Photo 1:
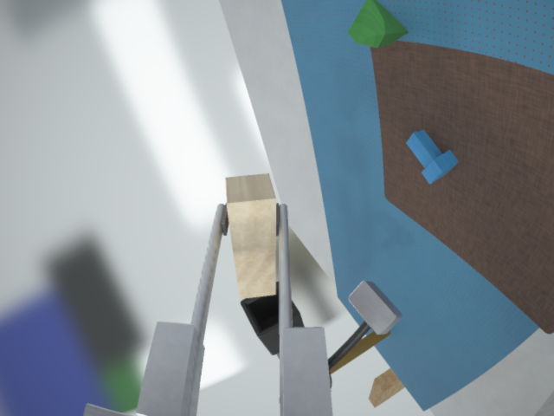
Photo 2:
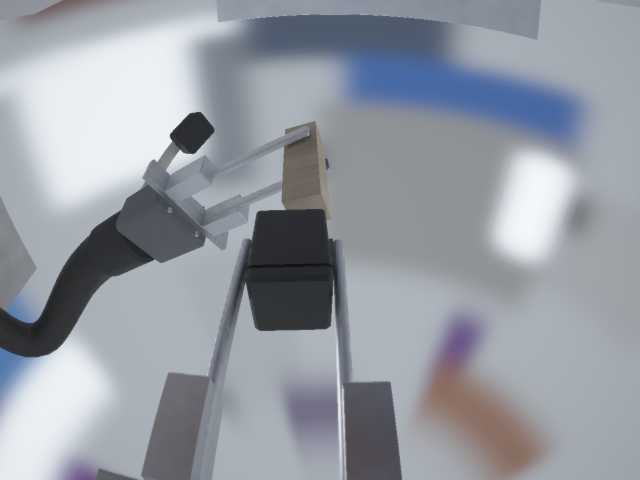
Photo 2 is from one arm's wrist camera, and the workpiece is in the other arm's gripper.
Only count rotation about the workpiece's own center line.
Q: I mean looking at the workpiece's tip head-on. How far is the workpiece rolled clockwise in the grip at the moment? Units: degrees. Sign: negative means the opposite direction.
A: 10

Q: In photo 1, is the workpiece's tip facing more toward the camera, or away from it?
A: away

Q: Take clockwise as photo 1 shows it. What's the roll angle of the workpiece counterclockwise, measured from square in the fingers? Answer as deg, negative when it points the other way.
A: 10

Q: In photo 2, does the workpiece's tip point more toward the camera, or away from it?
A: toward

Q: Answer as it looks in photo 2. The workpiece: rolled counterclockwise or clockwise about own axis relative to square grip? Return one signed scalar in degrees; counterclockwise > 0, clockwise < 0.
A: -10

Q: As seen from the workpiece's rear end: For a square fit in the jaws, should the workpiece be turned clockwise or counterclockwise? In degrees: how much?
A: clockwise, 10°
